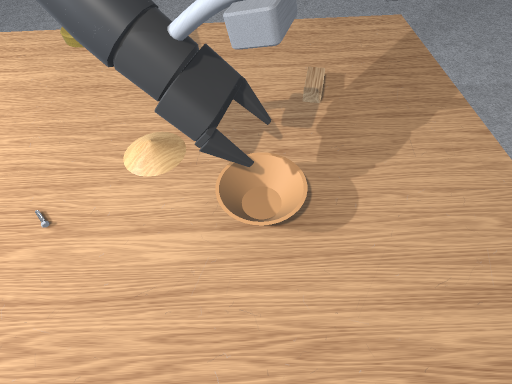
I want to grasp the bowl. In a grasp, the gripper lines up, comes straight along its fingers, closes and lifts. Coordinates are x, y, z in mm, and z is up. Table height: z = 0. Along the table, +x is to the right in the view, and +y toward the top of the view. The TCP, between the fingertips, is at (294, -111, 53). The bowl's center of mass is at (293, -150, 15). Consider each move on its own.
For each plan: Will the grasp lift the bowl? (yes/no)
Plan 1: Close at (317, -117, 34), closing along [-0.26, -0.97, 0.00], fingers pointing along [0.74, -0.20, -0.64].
no
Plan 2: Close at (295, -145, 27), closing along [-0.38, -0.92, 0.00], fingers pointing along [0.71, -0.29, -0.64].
no
